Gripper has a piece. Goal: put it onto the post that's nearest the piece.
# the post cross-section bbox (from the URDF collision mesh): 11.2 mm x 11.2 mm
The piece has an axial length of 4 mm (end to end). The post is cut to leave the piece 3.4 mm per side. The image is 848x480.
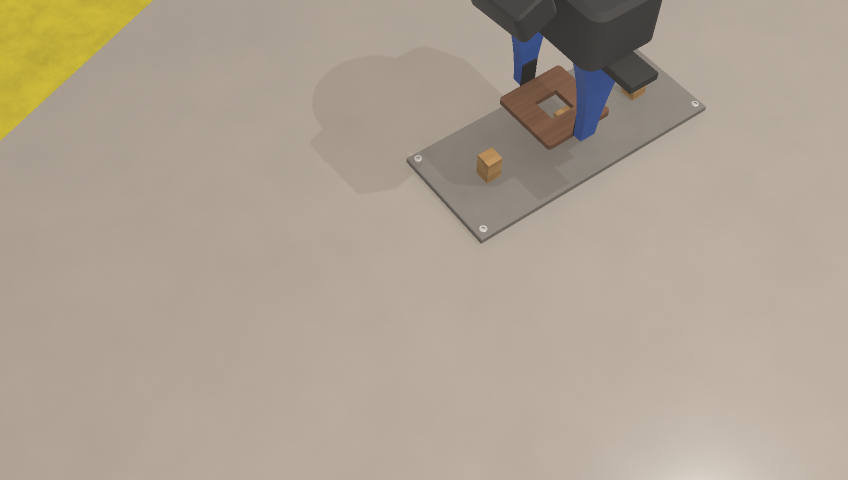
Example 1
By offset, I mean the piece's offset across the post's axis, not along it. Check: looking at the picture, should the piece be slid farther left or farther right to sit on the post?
Farther right

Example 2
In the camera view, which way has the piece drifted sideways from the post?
To the left

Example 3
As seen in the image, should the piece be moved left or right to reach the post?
Right
